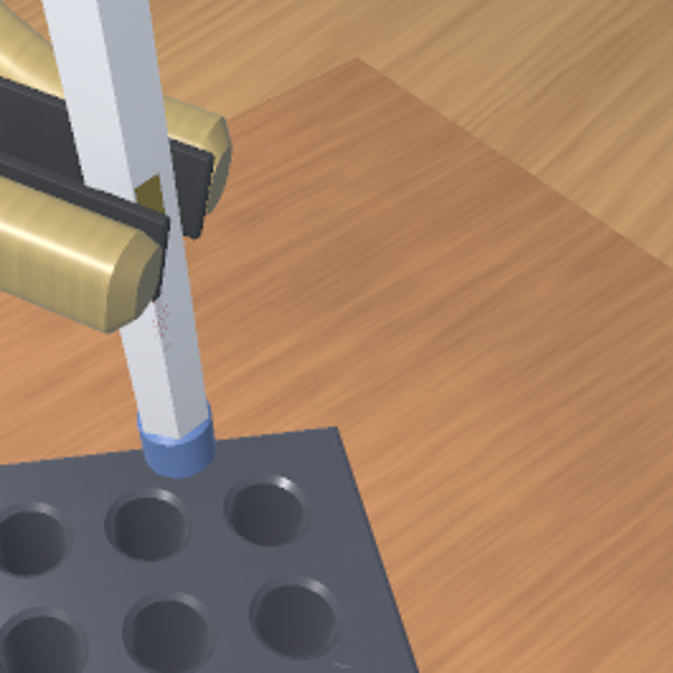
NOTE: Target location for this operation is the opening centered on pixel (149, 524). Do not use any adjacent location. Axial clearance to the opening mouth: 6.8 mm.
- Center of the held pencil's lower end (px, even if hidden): (181, 453)
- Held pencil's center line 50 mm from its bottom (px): (120, 136)
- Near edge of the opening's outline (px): (146, 557)
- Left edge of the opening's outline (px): (111, 521)
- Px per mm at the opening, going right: 7.2
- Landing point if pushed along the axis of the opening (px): (178, 481)
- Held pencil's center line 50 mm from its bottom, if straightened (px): (212, 135)
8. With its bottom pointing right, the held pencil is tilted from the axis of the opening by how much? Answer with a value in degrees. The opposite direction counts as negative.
10
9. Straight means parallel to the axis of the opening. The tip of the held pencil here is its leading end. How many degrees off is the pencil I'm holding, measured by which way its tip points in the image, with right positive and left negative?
10°
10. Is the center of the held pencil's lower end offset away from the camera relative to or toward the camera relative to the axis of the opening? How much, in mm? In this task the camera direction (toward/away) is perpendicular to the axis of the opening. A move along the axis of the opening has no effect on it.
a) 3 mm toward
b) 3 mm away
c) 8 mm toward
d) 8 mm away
d
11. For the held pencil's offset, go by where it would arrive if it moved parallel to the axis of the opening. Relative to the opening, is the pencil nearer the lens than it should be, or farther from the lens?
Farther
